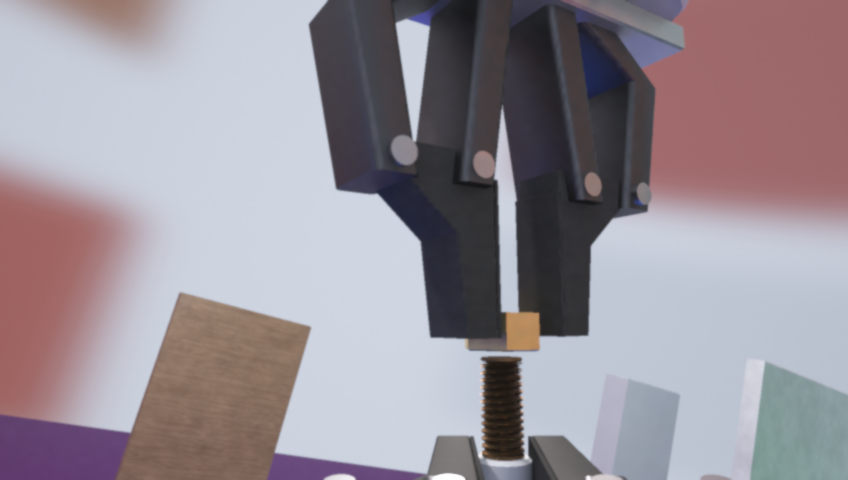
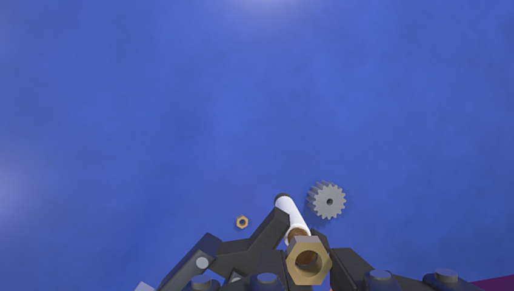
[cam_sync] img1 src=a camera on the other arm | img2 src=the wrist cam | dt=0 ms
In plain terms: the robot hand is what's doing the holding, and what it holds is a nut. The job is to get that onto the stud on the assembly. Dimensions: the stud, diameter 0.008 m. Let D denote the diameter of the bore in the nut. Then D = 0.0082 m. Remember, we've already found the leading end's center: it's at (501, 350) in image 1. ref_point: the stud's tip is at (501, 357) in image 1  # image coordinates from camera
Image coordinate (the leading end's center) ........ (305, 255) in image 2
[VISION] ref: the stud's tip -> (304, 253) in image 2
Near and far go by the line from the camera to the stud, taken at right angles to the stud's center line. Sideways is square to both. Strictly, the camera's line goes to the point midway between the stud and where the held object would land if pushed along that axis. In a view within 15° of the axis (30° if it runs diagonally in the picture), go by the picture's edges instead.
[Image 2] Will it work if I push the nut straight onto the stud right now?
Yes. It's lined up and straight, so slide it straight on.
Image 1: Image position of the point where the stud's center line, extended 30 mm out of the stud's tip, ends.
(498, 198)
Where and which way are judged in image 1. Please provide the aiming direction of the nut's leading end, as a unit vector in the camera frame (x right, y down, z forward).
[-0.01, 0.99, -0.15]
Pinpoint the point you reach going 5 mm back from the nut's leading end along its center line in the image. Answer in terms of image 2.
(307, 261)
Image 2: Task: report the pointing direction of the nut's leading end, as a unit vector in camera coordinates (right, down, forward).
[-0.01, -0.04, 1.00]
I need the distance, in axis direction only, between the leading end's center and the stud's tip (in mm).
1.3
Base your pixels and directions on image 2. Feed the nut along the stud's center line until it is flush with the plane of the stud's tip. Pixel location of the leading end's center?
(304, 254)
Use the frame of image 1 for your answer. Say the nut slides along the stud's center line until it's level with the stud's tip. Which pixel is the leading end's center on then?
(501, 357)
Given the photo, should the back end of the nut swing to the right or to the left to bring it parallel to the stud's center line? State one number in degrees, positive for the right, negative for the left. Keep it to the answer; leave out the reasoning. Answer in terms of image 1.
0
